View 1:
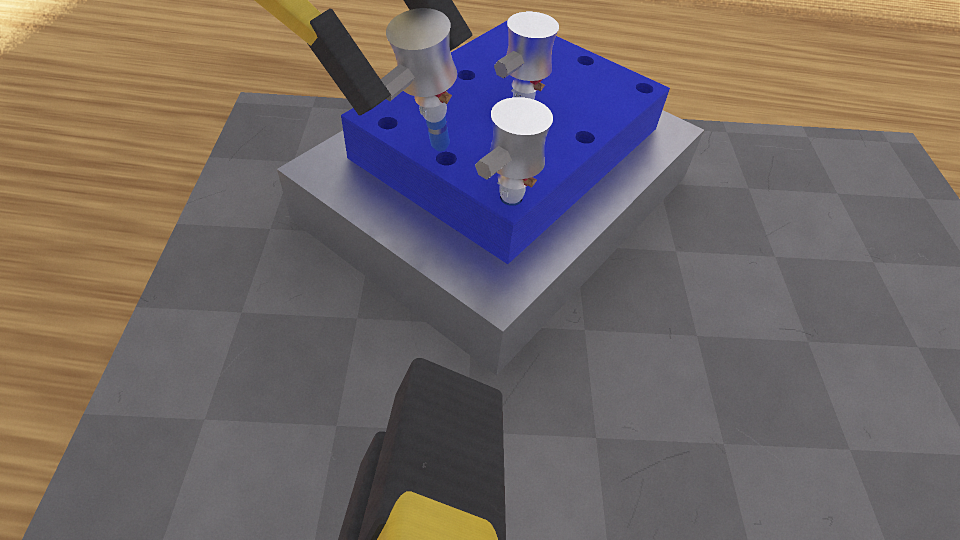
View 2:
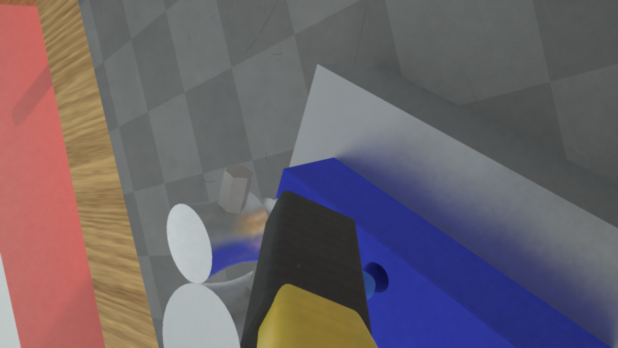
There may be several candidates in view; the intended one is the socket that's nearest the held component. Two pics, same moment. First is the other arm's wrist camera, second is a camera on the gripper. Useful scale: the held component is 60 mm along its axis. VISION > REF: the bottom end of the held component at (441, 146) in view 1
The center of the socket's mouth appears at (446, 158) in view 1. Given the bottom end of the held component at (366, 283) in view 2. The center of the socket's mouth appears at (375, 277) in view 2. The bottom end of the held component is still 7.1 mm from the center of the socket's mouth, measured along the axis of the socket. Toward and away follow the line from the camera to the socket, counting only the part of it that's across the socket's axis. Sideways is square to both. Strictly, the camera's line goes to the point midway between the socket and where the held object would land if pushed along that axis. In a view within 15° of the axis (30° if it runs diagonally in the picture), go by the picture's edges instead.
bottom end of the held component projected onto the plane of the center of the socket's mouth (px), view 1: (441, 159)
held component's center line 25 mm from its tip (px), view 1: (432, 103)

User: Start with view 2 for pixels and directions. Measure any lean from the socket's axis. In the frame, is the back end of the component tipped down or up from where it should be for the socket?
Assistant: up

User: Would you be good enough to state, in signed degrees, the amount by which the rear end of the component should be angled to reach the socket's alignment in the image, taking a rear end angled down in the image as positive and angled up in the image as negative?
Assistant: +4.7°

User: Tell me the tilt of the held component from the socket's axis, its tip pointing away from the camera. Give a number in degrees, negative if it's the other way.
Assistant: 10.1

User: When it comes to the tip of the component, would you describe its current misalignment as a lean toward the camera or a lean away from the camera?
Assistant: Away

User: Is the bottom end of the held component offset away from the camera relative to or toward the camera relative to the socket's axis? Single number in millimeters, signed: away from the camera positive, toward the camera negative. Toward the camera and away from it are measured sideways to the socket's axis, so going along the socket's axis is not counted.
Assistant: -2

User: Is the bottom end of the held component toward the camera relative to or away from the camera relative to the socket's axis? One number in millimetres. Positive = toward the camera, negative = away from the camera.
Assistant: 2
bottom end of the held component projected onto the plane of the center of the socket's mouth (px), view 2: (381, 275)
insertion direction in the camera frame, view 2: [0.70, -0.17, 0.70]
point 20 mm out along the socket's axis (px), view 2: (331, 301)
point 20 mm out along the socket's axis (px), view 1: (446, 121)
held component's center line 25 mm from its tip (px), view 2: (313, 303)
